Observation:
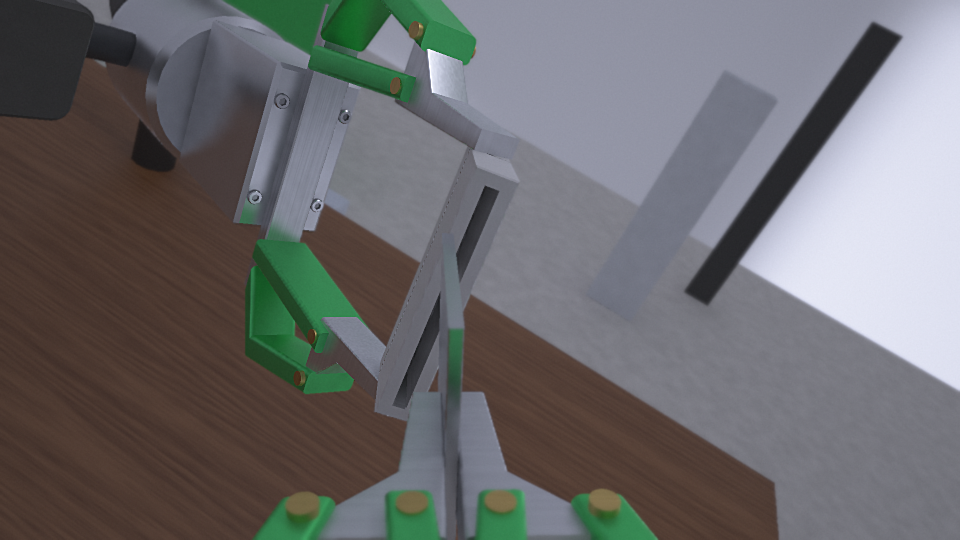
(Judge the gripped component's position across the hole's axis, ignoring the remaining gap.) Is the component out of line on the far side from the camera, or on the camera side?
On the far side from the camera, 7.9 mm.
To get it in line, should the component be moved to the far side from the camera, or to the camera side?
To the camera side, 7.9 mm.
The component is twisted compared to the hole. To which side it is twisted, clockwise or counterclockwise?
Counterclockwise
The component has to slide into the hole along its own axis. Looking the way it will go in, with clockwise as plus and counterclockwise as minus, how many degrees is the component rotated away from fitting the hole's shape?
-19.8°
